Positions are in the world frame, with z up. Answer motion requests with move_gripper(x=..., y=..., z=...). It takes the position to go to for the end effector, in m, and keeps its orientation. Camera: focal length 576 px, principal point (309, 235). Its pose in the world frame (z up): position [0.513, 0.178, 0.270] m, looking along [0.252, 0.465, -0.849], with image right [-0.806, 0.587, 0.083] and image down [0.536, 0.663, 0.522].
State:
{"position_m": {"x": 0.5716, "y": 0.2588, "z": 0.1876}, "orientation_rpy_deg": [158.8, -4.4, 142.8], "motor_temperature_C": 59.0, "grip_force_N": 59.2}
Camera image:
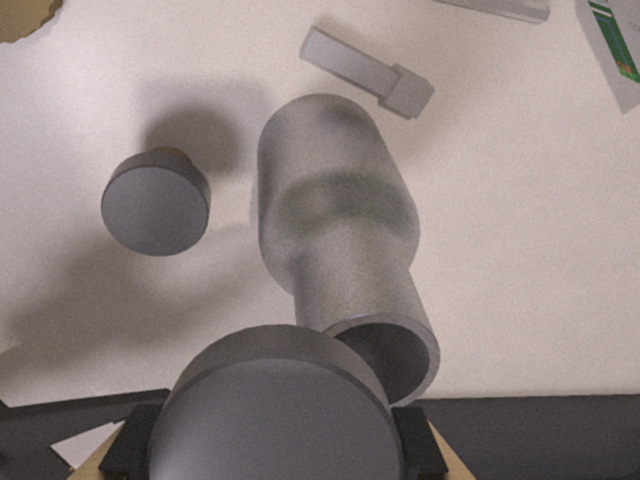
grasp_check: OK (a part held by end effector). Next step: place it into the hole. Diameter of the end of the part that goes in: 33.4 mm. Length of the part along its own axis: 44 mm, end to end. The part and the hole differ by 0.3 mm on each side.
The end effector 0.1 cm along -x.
move_gripper(x=0.5706, y=0.2588, z=0.1876)
